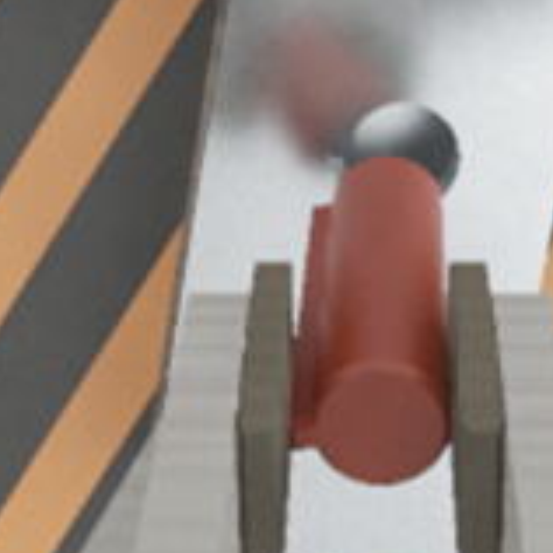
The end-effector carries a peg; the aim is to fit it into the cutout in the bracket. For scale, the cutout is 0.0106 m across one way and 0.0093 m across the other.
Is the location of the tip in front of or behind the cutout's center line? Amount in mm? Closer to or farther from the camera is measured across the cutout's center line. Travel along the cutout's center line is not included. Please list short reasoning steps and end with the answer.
Tip at (387, 205), cutout at (403, 159)
Gap along the axis ≈ 5.7 mm
Pushed straight in, it lands at (378, 175)
Its miss has a component of 6.5 px away from the viewer
Scale that way ≈ 11.94 px/mm
Offset = 6.5 / 11.94 = 0.5 mm
Answer: behind, 0.5 mm
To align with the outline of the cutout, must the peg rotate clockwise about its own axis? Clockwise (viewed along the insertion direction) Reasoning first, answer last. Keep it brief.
Across its tip, its midline runs from (329, 213) to (445, 197)
Matched to the cutout, that would run from (329, 195) to (445, 215)
So it's rolled about 19° anticlockwise
Answer: yes
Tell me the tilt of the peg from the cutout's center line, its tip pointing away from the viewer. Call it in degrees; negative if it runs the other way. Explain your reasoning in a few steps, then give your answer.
Tip at (387, 205)
20 mm back along its center line: (382, 357)
If it were straight, that would be at (428, 338)
The difference has a component of 4.4 px away from the viewer
At about 14.6 px/mm, that's 4.4 / 14.6 = 0.3 mm
Its rear end leans asin(0.3 / 20) = 1° that way, so its tip points toward the viewer
Answer: -1
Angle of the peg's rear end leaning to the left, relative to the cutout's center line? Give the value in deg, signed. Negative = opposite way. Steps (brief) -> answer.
Tip at (387, 205)
20 mm back along its center line: (382, 357)
If it were straight, that would be at (428, 338)
The difference has a component of 49.3 px to the left
At about 15.92 px/mm, that's 49.3 / 15.92 = 3.1 mm
Its rear end leans asin(3.1 / 20) = 9° that way, so its tip points to the right
Answer: 9
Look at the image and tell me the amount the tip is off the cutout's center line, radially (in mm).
2.3 mm
